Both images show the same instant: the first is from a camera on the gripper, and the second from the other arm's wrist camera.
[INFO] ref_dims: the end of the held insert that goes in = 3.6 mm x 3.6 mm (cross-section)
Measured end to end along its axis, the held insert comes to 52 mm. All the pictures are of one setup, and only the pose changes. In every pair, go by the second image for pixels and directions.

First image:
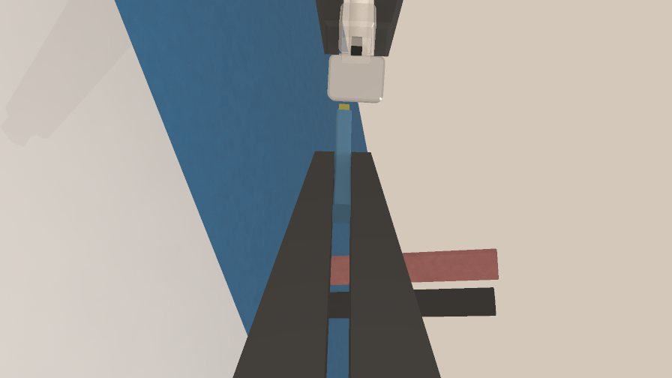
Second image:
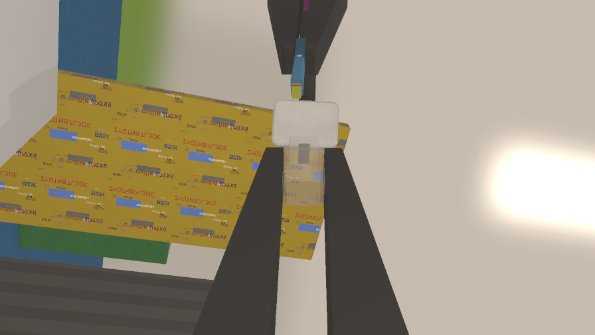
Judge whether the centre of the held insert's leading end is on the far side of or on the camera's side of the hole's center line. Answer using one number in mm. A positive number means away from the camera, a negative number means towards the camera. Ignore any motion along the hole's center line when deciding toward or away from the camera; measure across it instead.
-7.6
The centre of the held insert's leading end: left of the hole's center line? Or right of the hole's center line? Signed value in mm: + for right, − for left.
-3.5
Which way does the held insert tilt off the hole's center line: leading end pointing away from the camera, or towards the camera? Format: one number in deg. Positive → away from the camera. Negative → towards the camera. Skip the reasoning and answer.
-5
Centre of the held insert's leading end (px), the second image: (296, 94)
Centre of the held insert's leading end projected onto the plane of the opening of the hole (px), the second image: (294, 131)
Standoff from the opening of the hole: 24.1 mm

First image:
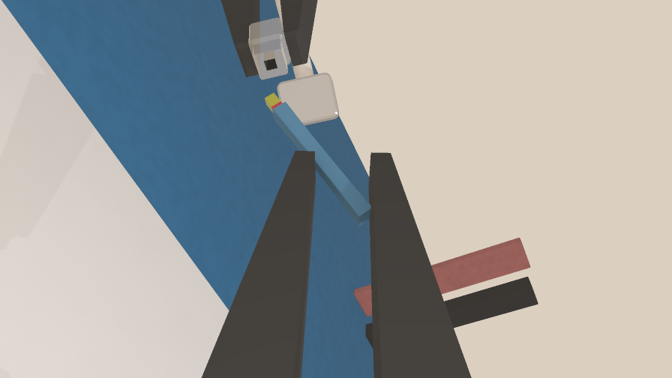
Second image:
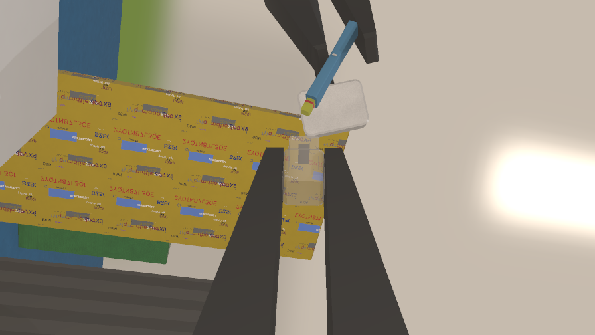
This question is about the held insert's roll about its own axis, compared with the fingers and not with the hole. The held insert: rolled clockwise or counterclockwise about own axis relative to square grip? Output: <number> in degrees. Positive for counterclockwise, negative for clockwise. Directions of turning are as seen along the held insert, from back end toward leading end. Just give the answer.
3
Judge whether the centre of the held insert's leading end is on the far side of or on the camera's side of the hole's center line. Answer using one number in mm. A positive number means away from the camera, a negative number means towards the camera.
4.4
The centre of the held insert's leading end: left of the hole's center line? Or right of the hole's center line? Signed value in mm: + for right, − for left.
0.1
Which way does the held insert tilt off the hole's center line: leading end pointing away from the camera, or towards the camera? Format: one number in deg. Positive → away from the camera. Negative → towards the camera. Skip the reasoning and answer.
23
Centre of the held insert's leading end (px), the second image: (304, 112)
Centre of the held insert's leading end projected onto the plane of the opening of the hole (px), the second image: (304, 157)
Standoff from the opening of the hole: 29.3 mm
